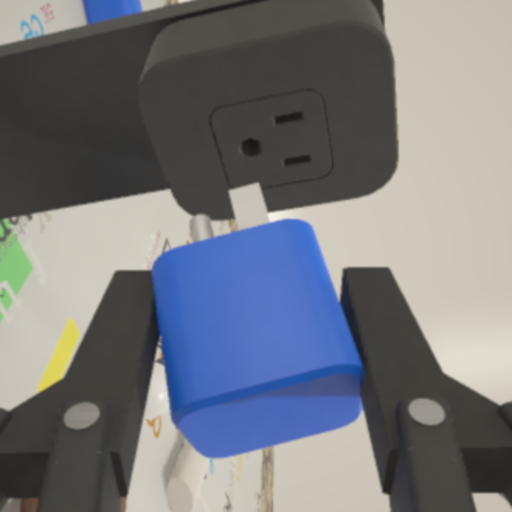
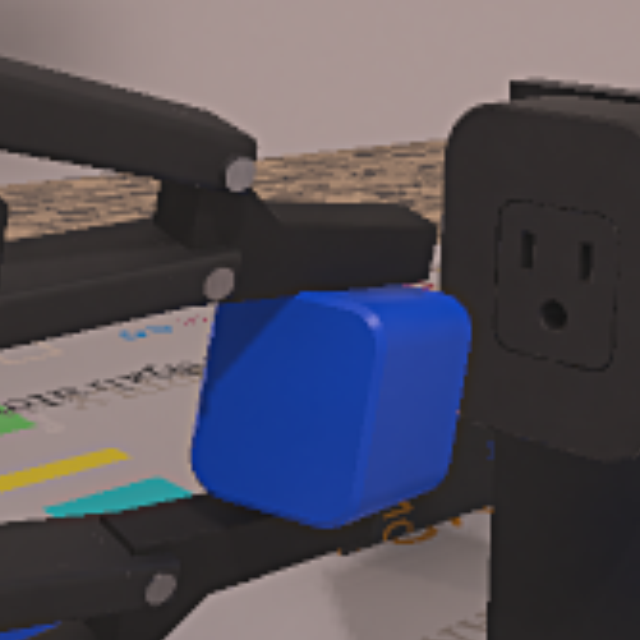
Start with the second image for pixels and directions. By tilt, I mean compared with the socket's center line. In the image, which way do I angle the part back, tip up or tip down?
Tip up
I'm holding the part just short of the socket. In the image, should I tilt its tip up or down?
Up
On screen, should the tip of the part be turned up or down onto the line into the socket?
up
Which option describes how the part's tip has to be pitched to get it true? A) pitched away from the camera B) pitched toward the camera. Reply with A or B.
B
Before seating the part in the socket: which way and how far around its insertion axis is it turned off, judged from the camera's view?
clockwise 3°
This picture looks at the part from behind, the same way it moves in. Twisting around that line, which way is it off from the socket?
Clockwise.
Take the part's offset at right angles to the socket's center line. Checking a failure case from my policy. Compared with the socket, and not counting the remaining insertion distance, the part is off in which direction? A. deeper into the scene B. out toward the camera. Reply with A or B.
A
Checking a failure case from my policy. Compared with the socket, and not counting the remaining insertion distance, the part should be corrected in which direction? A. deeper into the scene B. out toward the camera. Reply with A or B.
B
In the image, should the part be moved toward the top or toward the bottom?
Top
